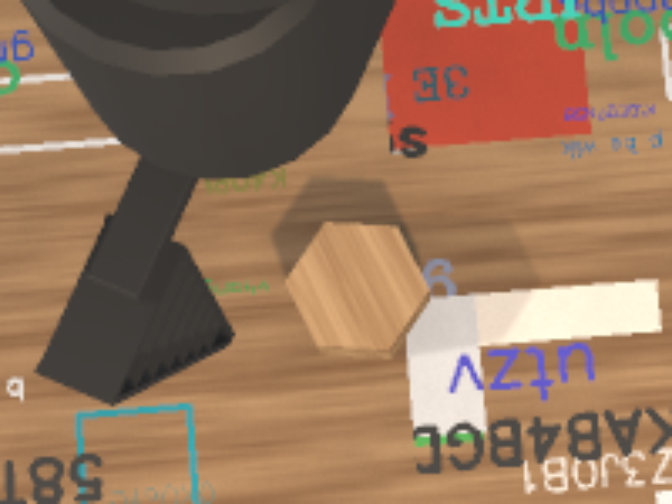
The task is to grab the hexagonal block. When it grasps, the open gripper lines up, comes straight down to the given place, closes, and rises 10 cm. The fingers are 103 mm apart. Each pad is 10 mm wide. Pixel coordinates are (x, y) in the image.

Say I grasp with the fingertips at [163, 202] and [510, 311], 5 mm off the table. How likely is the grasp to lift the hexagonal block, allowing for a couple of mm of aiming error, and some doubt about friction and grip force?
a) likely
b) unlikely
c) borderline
c
